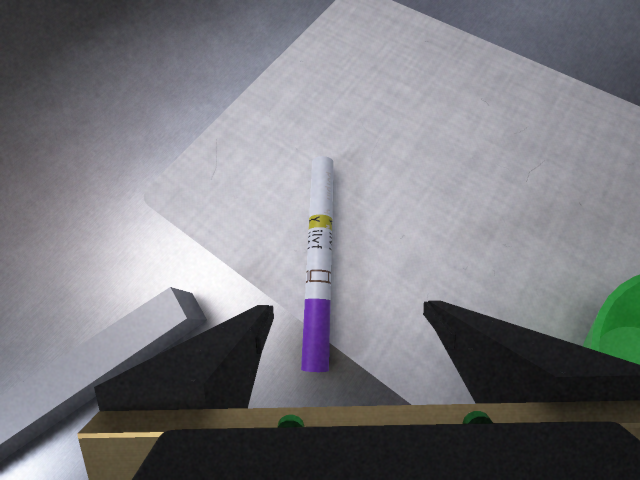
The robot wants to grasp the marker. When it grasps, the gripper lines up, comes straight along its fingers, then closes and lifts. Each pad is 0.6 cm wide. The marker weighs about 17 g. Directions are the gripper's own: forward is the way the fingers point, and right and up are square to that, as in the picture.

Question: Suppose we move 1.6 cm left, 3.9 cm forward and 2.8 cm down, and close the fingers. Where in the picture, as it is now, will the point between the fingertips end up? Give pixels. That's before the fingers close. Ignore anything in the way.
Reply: (316, 324)

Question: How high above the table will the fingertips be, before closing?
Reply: 1.0 cm

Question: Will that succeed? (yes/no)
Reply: yes
